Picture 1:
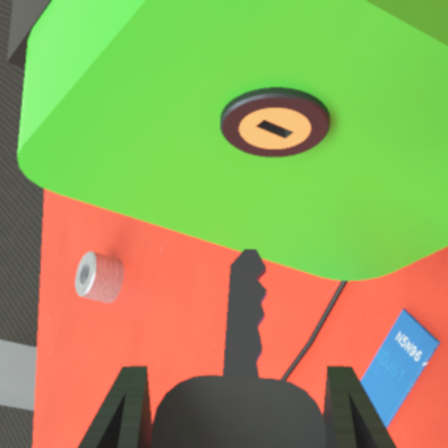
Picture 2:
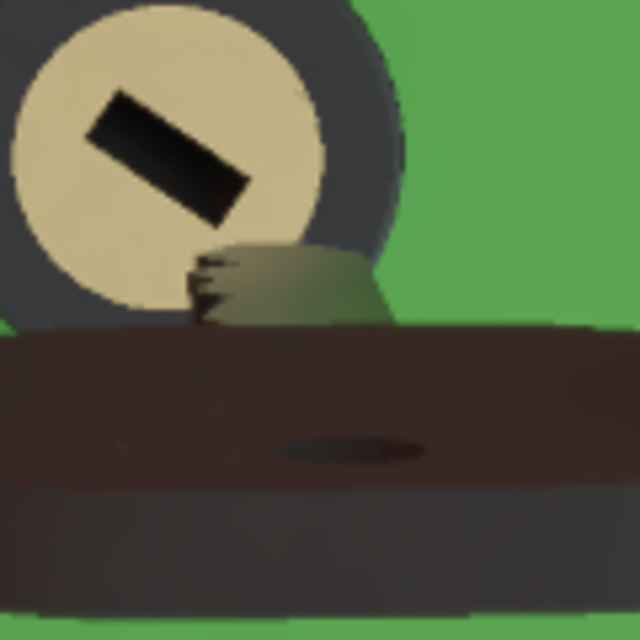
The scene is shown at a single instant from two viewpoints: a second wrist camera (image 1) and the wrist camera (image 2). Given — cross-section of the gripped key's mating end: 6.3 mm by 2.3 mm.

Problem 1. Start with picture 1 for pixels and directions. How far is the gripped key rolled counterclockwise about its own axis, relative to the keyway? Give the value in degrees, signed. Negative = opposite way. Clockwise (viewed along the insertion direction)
35
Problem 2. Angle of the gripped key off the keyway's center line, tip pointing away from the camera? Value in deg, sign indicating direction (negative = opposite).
-1
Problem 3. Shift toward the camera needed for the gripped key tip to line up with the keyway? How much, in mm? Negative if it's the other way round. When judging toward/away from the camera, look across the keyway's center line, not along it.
-0.7
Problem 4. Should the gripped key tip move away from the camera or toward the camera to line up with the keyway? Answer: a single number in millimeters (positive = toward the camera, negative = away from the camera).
-0.7
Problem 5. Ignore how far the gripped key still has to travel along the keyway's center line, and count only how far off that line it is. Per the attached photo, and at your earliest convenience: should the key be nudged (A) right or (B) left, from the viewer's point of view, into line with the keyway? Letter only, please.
A
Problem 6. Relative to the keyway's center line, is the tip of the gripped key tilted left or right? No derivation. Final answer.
Right
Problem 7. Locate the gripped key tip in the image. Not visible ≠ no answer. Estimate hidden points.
(250, 251)
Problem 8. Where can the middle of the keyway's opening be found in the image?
(274, 129)
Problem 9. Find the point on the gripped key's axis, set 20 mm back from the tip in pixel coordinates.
(243, 369)
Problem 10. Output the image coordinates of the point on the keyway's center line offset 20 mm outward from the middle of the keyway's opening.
(275, 234)
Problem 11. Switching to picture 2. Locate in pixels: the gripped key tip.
(267, 274)
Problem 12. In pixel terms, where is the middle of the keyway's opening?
(167, 158)
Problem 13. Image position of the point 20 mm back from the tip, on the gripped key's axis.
(300, 368)
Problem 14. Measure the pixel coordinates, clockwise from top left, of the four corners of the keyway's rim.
(118, 86), (253, 178), (217, 230), (82, 138)
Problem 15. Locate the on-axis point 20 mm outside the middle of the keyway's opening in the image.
(155, 241)
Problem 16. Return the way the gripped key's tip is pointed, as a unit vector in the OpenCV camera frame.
[-0.06, -0.15, 0.99]
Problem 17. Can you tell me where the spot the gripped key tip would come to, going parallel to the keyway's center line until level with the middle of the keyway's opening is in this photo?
(269, 174)
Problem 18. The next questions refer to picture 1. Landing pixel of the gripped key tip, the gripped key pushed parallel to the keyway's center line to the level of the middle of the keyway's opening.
(251, 126)
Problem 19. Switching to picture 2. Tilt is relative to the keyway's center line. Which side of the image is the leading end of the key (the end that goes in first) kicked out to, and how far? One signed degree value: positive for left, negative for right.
3°
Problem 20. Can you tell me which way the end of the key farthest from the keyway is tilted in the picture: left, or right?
Right
